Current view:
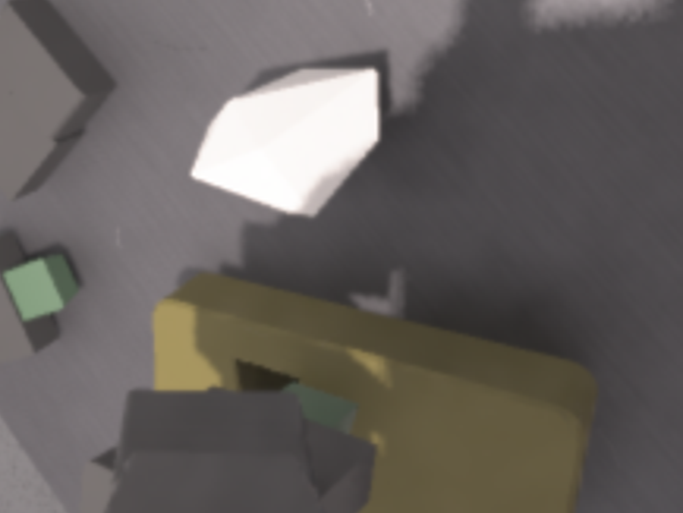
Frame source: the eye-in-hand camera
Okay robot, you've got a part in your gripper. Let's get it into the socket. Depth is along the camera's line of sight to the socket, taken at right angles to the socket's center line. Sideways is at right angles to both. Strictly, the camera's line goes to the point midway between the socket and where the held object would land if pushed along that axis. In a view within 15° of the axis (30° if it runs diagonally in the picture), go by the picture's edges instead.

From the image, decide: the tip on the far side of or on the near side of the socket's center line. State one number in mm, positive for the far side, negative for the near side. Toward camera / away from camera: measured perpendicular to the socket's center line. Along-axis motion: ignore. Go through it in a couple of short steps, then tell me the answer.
Tip at [324, 410], socket at [265, 386]
Gap along the axis ≈ 1.0 mm
Pushed straight in, it lands at [326, 407]
Its miss has a component of 25.1 px to the near side
Scale that way ≈ 3.99 px/mm
Offset = 25.1 / 3.99 = 6.3 mm
So: -6.3

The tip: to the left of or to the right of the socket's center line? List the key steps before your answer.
Tip at [324, 410], socket at [265, 386]
Gap along the axis ≈ 1.0 mm
Pushed straight in, it lands at [326, 407]
Its miss has a component of 59.9 px right
Scale that way ≈ 5.41 px/mm
Offset = 59.9 / 5.41 = 11.1 mm
So: Right

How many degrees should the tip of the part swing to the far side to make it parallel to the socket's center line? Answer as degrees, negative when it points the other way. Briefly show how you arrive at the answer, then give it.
If it were straight, the part would be seen about 39° from end-on
It's seen about 32° from end-on
Its tail end leans 39 - 32 = 7° to the near side, so its tip points to the far side
So: -7

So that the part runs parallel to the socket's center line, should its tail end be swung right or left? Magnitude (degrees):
7° right
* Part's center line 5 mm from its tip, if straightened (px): [313, 423]
